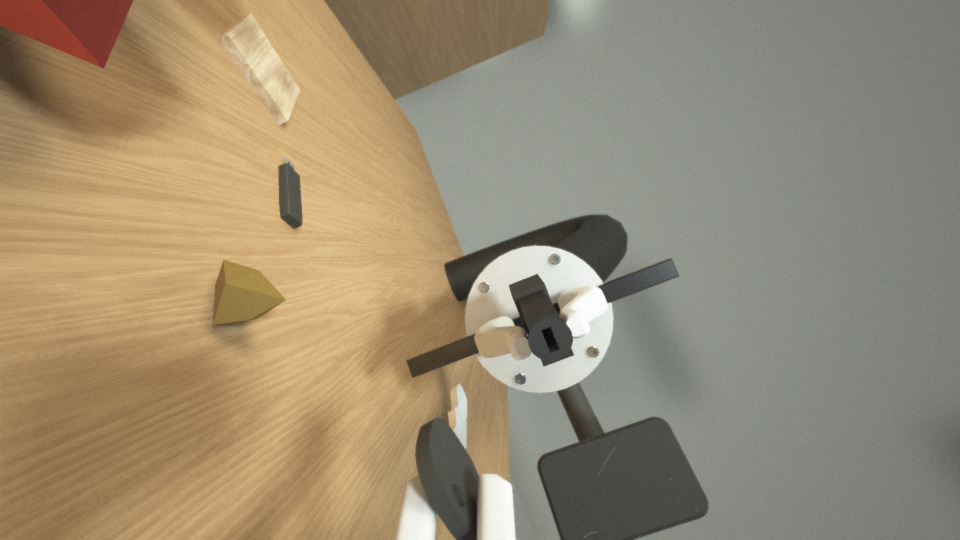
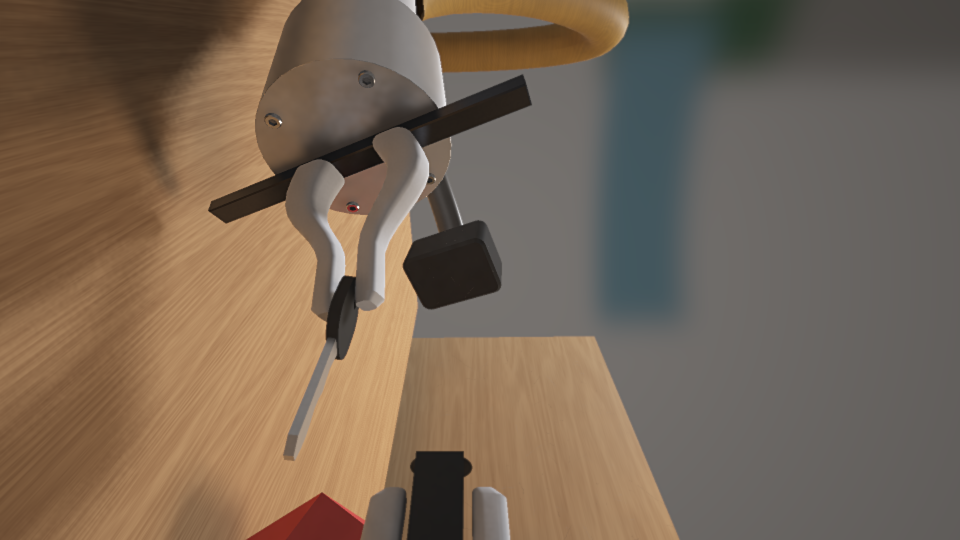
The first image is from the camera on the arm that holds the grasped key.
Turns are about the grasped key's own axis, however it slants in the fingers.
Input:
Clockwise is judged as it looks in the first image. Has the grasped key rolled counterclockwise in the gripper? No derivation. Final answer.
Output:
yes
